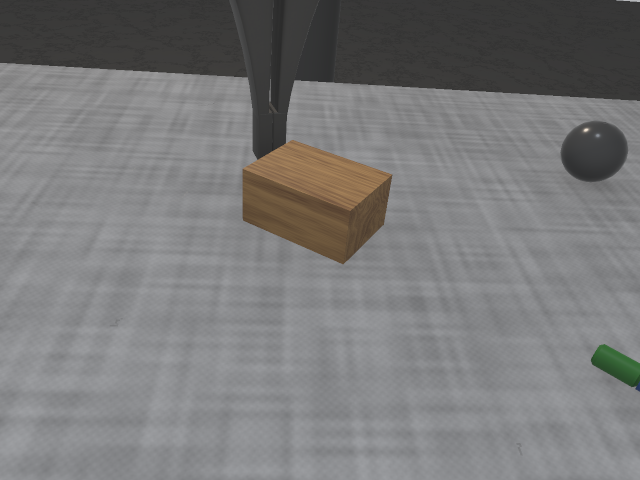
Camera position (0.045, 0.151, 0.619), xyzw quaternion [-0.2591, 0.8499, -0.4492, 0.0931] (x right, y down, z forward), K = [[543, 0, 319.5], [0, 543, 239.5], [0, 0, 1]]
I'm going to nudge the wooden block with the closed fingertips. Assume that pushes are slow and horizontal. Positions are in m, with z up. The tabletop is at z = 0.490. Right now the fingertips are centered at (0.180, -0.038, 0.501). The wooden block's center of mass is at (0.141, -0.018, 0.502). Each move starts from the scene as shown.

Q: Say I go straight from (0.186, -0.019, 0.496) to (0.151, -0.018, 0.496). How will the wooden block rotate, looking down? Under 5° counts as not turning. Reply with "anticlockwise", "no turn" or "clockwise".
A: no turn

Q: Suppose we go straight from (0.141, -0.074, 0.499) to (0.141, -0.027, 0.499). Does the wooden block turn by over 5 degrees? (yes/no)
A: no

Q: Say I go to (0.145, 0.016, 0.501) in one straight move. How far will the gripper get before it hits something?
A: About 0.010 m

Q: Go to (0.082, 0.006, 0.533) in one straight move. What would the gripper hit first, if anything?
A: The wooden block

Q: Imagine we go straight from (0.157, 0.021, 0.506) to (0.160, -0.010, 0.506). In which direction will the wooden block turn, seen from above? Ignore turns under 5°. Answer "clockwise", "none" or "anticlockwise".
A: clockwise

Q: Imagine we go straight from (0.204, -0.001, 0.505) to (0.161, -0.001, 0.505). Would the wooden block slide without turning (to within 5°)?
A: No.
